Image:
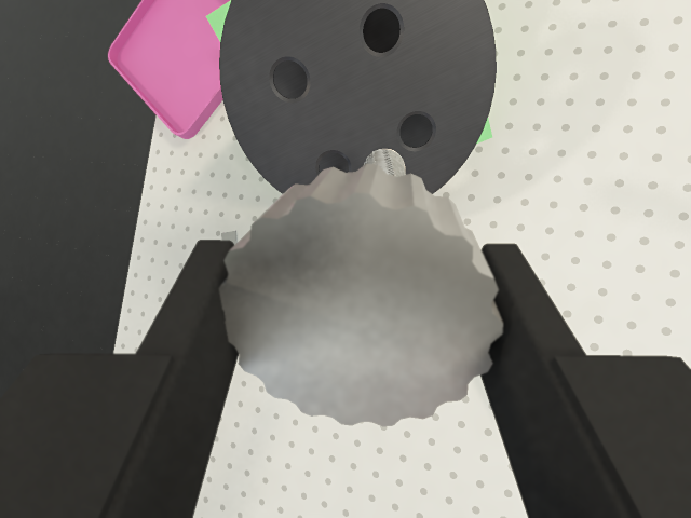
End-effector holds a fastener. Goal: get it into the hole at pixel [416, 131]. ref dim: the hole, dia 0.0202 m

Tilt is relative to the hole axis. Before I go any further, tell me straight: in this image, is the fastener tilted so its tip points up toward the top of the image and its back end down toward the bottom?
No

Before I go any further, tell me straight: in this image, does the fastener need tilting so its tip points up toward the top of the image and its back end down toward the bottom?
Yes

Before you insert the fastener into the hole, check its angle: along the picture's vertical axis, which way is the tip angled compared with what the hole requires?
Down

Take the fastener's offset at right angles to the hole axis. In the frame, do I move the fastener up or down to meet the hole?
up

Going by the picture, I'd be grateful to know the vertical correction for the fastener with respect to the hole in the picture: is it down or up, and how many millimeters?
Up, 1.0 mm

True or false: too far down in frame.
True

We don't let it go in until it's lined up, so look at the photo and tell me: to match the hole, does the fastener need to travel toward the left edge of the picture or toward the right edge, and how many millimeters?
Toward the right edge, 21.6 mm

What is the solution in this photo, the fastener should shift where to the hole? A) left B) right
B

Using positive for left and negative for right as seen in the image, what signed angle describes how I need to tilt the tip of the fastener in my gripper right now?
5°

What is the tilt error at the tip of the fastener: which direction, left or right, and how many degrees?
Right, 5°

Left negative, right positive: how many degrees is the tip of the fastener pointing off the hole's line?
5°
